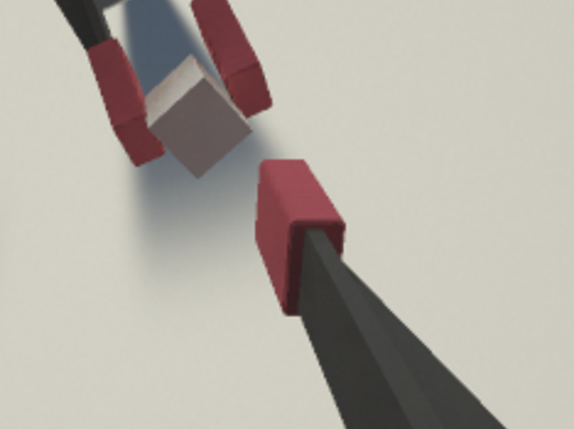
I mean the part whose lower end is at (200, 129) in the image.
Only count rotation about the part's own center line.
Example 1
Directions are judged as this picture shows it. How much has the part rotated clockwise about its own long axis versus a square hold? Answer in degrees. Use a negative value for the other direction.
-19
